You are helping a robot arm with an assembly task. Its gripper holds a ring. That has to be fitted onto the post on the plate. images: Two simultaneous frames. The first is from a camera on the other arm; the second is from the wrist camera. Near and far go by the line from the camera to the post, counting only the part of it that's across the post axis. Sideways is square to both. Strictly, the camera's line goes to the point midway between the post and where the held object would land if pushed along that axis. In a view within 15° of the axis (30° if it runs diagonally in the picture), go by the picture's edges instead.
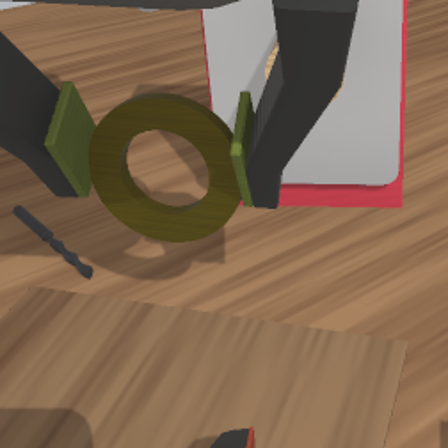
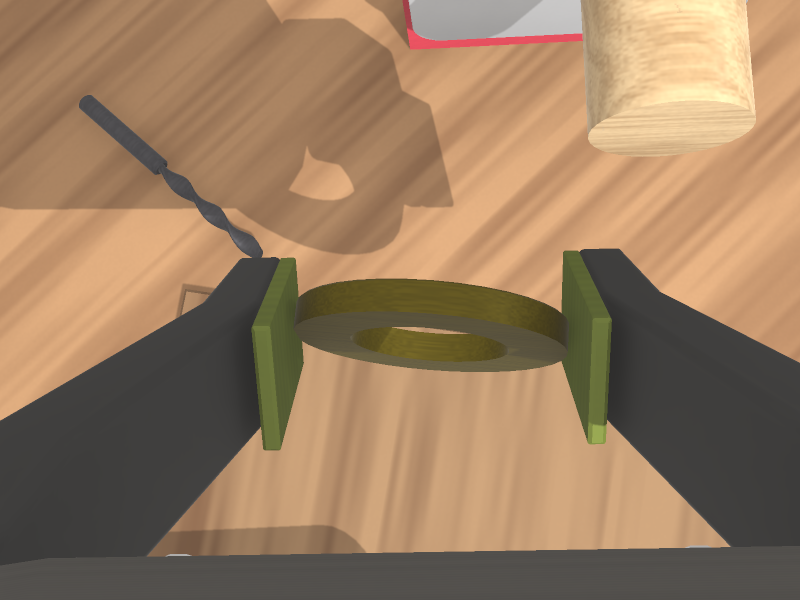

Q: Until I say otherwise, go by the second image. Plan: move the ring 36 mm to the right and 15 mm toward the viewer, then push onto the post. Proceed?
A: Not yet. Swing the ring's tail end 5 deg to the right and 5 deg away from the viewer, pivoting on its leading end. Then make that move, and guide it straight on.
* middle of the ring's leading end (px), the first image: (170, 165)
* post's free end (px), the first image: (304, 75)
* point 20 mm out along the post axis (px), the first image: (296, 105)
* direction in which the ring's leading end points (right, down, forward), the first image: [0.13, -0.39, 0.91]
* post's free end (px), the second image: (670, 130)
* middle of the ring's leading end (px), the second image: (431, 316)
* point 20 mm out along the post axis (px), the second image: (680, 272)
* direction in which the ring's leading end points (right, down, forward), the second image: [0.09, -0.97, 0.25]
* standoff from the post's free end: 22 mm
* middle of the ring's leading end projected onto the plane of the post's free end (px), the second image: (428, 178)
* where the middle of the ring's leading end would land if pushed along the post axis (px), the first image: (190, 128)
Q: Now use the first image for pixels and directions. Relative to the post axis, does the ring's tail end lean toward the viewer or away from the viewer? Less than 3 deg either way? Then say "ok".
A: ok
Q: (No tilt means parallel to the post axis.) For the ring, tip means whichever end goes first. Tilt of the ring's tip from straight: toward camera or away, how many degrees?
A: Away, 2°
